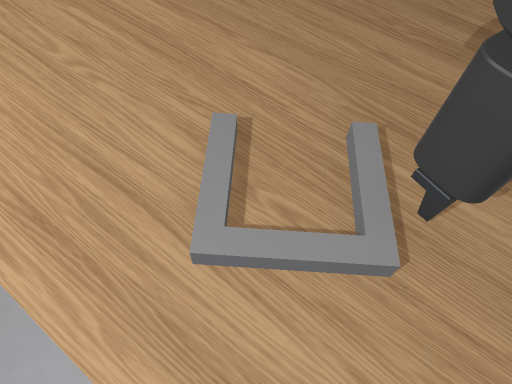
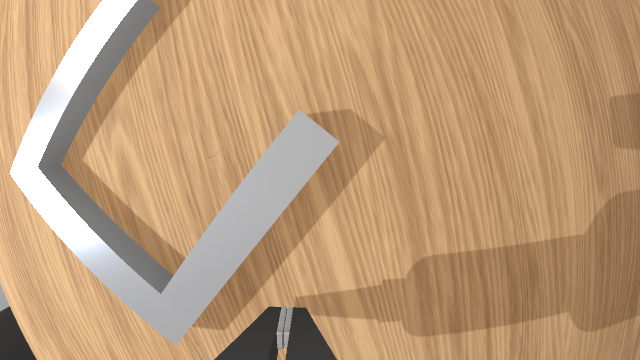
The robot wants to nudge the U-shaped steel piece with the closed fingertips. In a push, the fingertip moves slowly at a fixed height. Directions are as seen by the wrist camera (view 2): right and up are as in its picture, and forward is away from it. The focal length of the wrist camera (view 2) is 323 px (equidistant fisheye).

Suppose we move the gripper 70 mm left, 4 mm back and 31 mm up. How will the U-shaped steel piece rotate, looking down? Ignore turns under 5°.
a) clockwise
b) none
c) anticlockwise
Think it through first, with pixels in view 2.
The push goes from (287, 314) to (122, 234).
In view 2, it goes mostly left.
The center of mass is at (124, 181).
The push's line passes below the center of mass.
Pushing left, below the center of mass, turns it clockwise.
Answer: a

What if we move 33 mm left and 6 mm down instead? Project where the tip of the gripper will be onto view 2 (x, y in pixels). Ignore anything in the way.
(209, 322)
